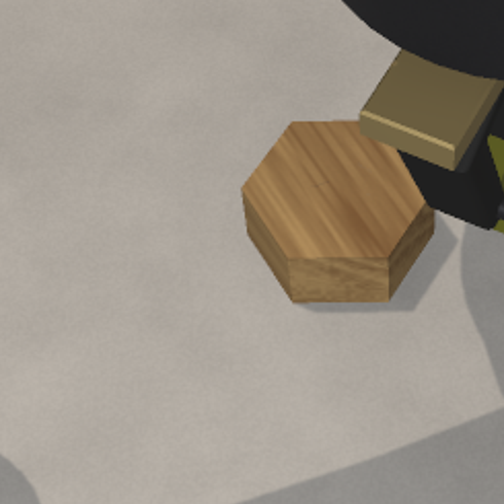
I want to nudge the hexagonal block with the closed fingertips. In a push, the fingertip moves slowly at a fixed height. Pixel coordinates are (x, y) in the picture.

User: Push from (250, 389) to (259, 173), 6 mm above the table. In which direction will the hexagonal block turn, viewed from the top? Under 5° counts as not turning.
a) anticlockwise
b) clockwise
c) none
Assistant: b
